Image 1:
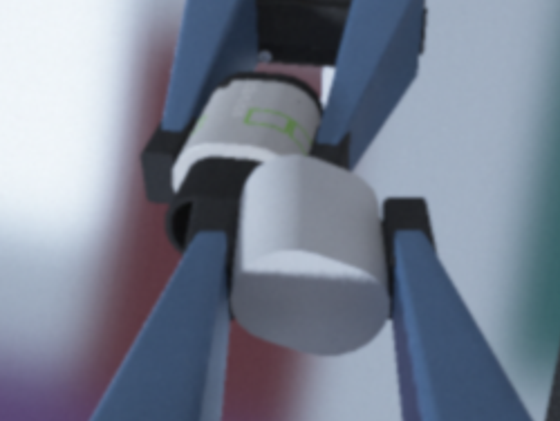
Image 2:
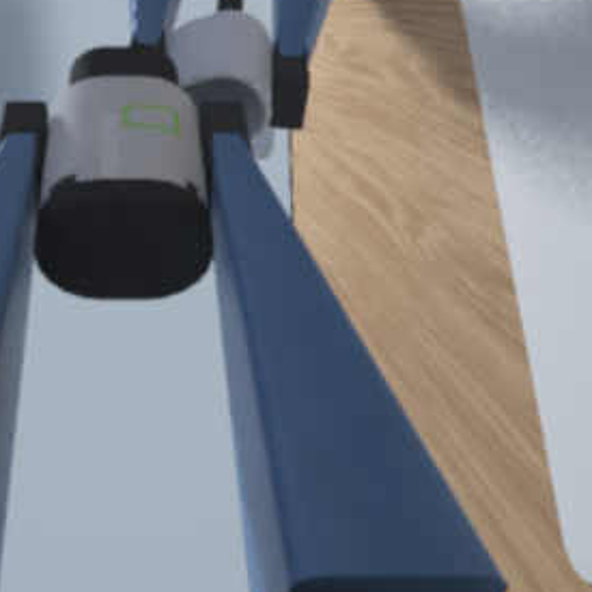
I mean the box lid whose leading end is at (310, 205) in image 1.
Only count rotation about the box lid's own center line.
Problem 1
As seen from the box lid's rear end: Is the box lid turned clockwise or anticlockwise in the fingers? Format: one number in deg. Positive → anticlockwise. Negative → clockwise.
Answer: -25
